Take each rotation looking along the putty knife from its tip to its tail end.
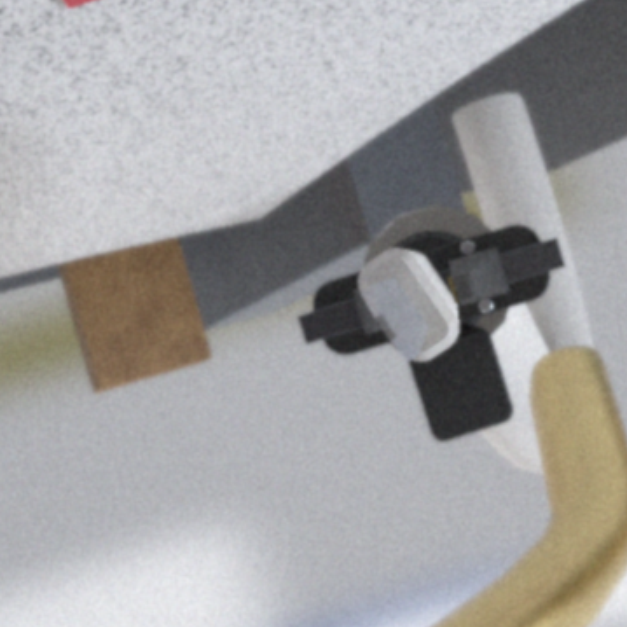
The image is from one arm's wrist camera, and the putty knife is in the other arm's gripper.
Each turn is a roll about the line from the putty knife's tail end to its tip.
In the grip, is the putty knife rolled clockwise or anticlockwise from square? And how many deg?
anticlockwise, 17.7°
